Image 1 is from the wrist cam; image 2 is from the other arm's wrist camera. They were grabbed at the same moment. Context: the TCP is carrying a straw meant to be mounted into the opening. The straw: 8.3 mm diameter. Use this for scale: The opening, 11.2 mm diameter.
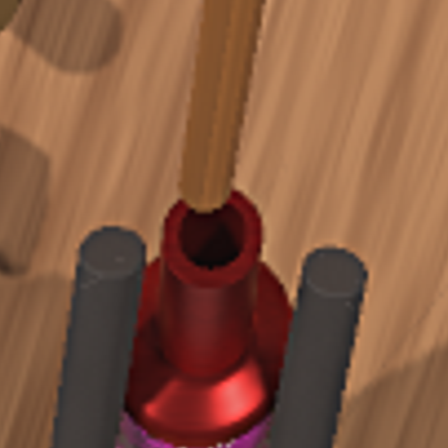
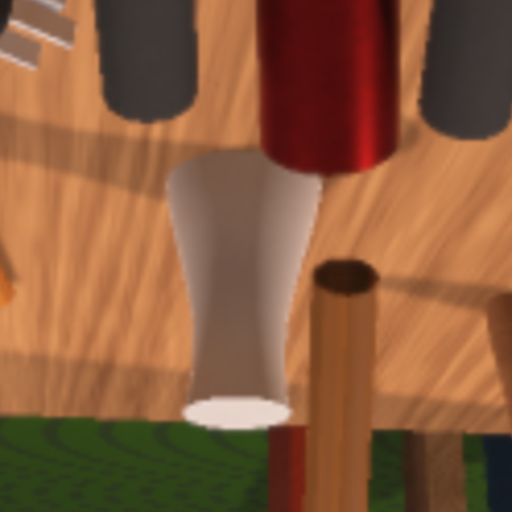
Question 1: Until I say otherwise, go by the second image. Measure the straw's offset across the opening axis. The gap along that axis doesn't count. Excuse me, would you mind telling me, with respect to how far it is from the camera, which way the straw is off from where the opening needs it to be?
Too near the camera
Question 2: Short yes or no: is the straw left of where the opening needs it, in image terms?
No
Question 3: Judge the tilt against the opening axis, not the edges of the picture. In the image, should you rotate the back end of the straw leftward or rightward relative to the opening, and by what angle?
Rightward, 2°
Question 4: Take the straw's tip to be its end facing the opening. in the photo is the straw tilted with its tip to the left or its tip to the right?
right
